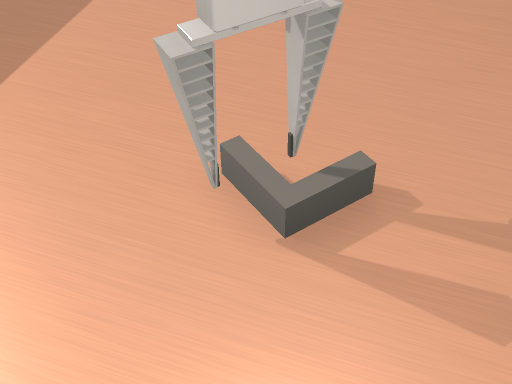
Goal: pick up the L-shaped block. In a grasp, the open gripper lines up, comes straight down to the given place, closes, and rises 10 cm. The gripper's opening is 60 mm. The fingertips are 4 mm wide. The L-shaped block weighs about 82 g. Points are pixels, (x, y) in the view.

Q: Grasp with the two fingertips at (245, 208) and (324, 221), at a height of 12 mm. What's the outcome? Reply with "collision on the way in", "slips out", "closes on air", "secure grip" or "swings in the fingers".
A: slips out
